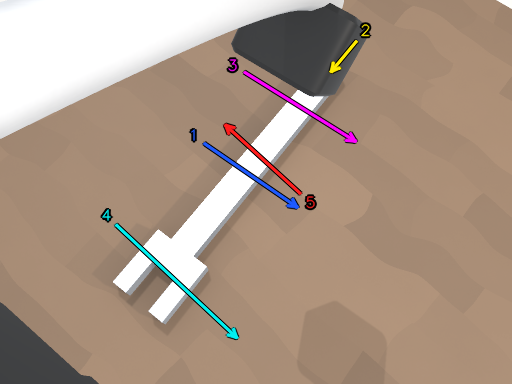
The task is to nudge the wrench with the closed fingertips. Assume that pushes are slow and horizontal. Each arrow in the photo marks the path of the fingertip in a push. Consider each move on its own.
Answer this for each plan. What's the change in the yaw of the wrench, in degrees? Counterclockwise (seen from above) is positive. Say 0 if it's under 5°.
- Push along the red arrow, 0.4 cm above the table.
29
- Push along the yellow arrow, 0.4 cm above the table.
0
